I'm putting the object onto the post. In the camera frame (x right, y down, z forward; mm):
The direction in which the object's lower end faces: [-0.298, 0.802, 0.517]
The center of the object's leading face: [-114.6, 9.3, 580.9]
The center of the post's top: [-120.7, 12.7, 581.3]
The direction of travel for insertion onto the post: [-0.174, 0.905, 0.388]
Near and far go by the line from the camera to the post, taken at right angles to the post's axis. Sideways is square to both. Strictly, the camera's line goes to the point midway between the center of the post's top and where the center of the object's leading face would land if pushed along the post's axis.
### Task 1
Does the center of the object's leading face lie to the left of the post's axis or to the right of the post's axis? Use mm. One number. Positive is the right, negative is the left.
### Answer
+5

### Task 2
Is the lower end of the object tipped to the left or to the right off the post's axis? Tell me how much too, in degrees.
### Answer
6 deg left

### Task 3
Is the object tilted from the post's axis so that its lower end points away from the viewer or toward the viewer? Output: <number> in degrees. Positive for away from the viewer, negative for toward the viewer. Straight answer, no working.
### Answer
+10
